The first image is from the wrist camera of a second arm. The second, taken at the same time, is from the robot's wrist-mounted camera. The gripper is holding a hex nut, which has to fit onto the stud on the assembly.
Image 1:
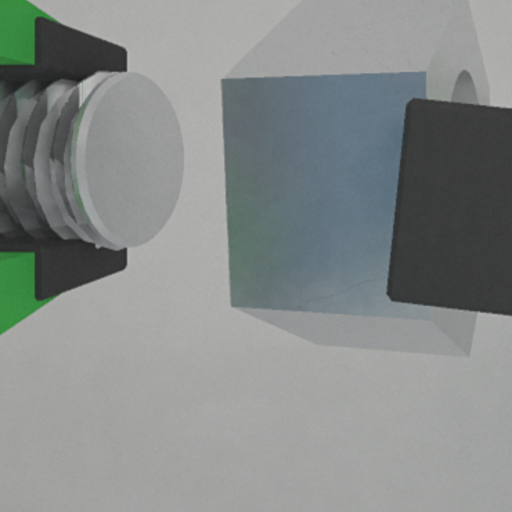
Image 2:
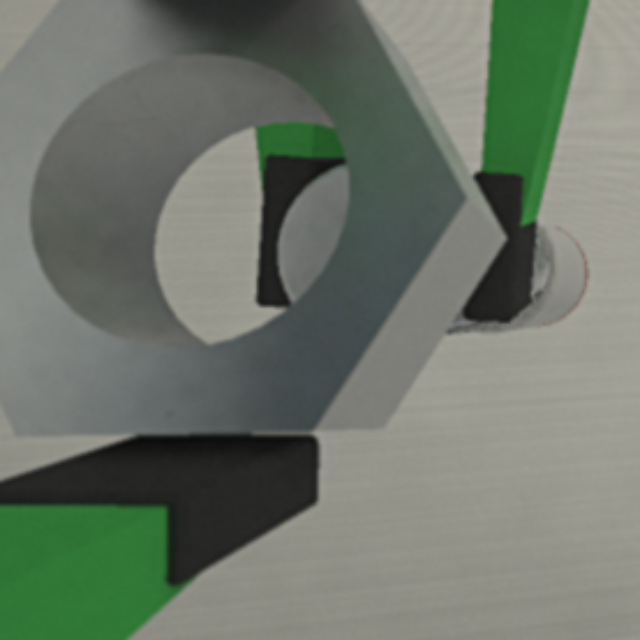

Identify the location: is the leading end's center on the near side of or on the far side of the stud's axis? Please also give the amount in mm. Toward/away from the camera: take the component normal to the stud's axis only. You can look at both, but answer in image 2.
far side, 1.8 mm
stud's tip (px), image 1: (141, 159)
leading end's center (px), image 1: (308, 174)
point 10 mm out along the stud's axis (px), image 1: (212, 159)
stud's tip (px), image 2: (372, 249)
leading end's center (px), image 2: (284, 238)
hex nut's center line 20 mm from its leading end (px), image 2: (194, 197)
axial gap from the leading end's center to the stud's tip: 23.0 mm
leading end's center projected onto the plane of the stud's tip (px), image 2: (357, 249)
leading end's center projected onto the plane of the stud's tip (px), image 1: (141, 173)
